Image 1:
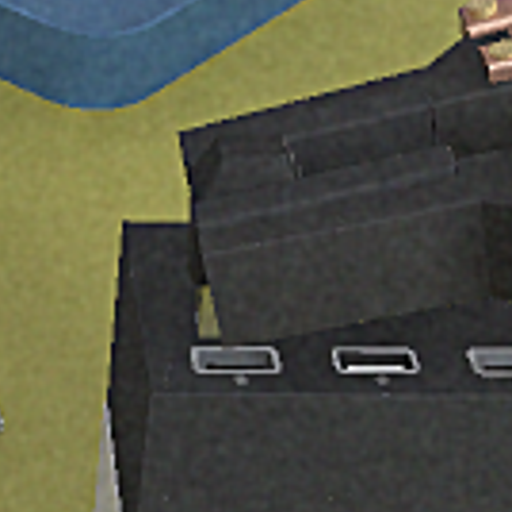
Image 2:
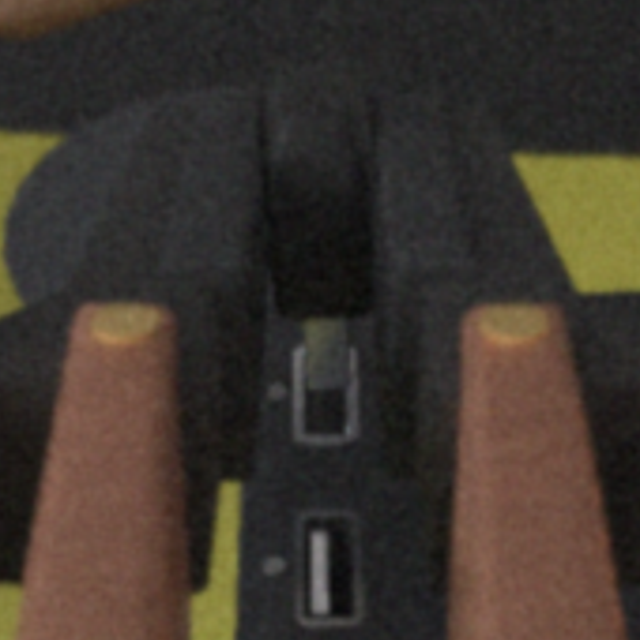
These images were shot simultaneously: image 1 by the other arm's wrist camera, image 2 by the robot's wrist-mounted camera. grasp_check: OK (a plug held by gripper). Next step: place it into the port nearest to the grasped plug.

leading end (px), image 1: x=233, y=328
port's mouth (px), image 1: x=235, y=360
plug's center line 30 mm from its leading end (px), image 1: x=249, y=171
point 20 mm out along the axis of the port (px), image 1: x=250, y=257
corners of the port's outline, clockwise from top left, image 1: x=195, y=350, x=270, y=350, x=275, y=369, x=199, y=369
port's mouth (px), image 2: x=325, y=392
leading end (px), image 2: x=329, y=350
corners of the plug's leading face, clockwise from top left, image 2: x=309, y=313, x=349, y=312, x=351, y=389, x=308, y=390
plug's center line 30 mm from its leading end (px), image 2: x=314, y=129
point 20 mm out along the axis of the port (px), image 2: x=323, y=265
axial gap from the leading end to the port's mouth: 6.0 mm
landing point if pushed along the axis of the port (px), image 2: x=330, y=385
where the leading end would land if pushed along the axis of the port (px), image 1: x=228, y=357

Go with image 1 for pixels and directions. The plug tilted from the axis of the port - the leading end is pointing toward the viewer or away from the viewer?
away

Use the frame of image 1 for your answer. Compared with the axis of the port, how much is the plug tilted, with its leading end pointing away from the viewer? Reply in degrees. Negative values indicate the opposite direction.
3

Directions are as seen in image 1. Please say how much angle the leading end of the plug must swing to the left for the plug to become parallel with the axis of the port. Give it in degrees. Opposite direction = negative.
2

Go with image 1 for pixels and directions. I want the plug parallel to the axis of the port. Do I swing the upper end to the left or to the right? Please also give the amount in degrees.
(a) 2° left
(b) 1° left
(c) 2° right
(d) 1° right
c

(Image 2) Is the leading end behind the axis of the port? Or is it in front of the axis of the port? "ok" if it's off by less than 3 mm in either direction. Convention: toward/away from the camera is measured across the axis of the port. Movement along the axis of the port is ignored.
ok

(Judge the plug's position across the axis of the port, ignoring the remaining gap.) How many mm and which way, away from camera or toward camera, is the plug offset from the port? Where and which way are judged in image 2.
1.0 mm away from the camera.
